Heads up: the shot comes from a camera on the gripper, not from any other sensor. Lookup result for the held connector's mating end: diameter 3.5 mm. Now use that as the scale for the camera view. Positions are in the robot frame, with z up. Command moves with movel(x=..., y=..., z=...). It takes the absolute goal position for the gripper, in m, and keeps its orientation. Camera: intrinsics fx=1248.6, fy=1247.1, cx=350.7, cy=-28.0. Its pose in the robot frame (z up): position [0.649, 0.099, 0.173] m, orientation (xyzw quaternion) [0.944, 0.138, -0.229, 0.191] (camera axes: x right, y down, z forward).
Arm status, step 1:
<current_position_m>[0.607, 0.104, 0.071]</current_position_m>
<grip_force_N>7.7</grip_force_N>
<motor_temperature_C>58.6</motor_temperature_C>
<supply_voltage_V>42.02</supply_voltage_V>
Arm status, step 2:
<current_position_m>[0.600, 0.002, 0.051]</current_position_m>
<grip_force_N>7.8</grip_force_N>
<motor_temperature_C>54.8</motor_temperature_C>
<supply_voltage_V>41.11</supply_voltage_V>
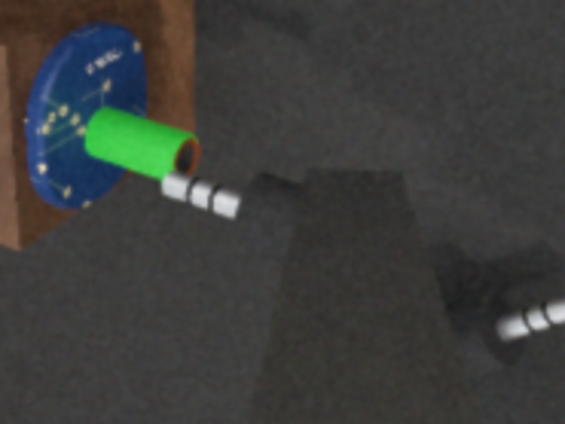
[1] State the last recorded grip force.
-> 7.8 N
